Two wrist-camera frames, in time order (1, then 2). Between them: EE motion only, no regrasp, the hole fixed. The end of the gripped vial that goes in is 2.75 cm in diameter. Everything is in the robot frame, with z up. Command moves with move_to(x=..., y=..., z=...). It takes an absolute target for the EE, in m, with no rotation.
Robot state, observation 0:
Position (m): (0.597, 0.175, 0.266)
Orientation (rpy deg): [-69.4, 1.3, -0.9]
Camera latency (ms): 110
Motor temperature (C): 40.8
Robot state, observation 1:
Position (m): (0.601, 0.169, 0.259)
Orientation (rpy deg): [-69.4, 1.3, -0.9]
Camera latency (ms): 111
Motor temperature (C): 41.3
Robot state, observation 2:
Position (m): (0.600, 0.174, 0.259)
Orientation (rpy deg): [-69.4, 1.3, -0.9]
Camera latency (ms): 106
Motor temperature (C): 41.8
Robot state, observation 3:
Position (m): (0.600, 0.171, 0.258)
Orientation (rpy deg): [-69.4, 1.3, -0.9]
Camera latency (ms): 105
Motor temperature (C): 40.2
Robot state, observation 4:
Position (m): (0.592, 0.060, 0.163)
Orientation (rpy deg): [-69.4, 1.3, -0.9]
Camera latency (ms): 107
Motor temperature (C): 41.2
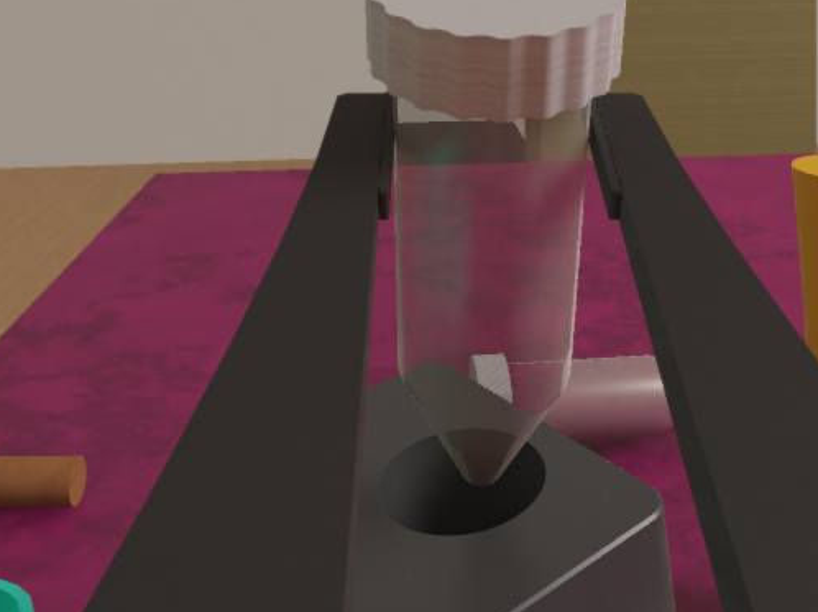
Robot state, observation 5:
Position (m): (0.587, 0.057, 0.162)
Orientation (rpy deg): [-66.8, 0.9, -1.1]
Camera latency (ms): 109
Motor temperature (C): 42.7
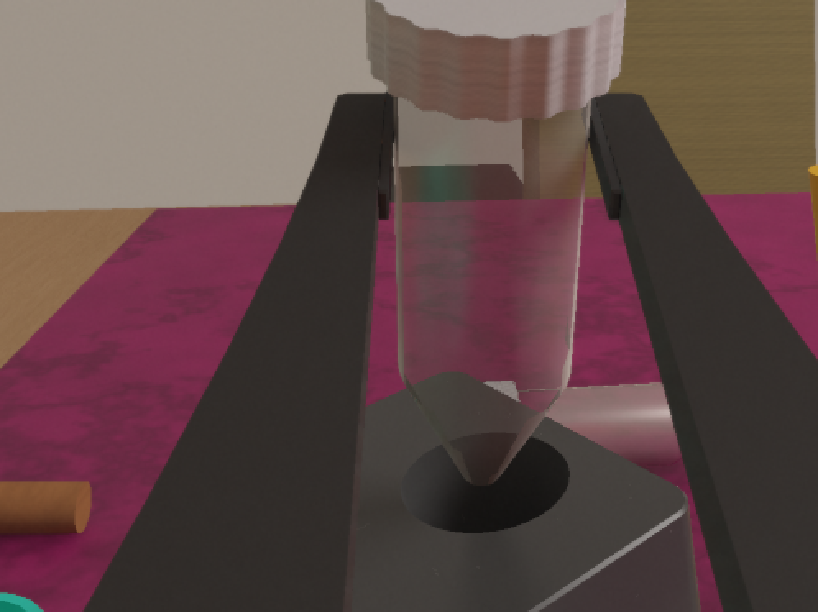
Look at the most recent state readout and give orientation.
[-66.8, 0.9, -1.1]
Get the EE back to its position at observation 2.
move_to(x=0.600, y=0.174, z=0.259)
